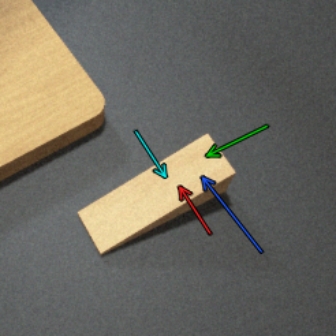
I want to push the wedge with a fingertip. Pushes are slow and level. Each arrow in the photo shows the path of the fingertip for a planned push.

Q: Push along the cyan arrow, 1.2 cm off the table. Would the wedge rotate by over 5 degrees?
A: No
